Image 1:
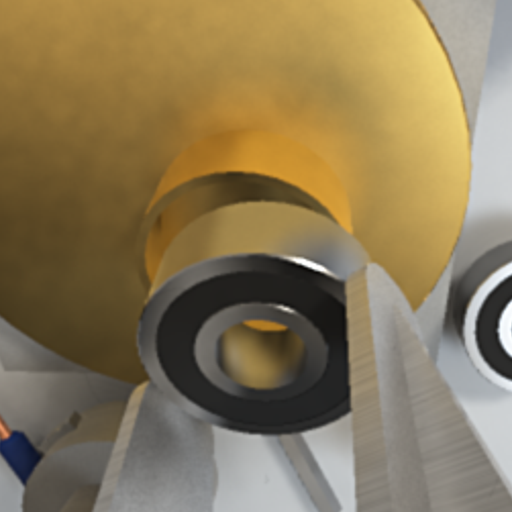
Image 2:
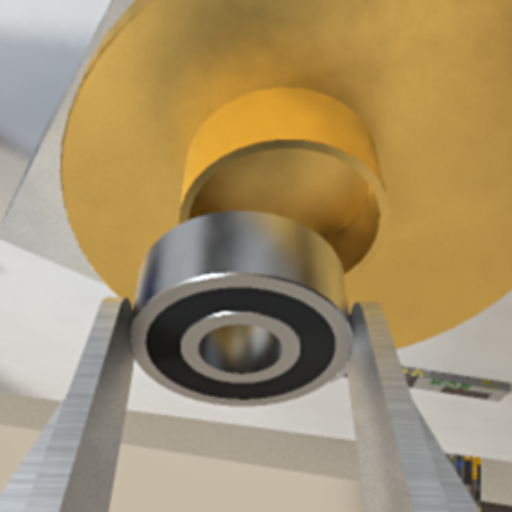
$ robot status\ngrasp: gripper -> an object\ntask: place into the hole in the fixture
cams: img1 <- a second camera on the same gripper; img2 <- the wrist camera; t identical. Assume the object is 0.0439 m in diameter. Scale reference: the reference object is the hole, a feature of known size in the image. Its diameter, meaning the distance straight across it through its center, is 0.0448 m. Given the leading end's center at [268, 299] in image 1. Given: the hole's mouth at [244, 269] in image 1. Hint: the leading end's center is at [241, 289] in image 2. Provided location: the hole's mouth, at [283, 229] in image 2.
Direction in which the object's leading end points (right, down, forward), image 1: [0.05, -0.62, 0.79]
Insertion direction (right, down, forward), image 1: [0.05, -0.62, 0.79]
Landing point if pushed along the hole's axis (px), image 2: [242, 231]
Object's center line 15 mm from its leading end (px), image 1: [261, 351]
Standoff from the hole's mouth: 18 mm
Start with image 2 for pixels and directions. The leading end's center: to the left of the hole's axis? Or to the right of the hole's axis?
Left
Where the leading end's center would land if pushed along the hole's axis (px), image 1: [275, 247]
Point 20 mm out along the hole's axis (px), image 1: [232, 328]
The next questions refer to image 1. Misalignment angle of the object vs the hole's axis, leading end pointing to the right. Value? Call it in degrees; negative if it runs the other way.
0
